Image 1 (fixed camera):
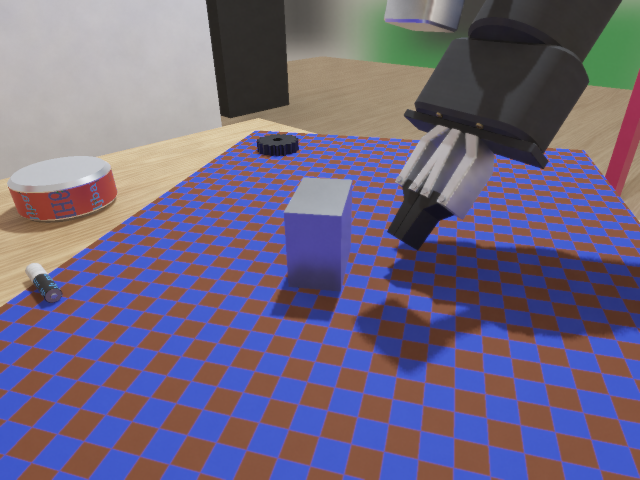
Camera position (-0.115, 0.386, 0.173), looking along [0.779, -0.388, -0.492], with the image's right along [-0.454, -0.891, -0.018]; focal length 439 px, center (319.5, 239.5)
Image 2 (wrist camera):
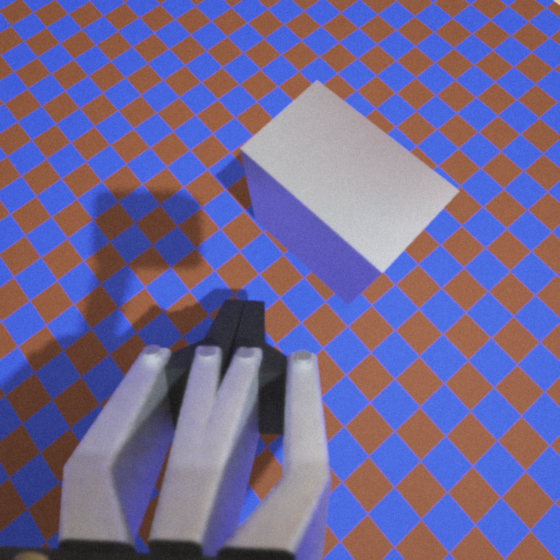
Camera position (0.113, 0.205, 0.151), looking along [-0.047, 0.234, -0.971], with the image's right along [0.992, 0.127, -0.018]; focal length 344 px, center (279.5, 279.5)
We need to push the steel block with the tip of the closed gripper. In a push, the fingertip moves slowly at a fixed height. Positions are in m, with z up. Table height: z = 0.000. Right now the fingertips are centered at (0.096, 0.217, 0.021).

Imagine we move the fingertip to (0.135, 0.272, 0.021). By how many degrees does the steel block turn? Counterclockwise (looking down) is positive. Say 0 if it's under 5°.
43
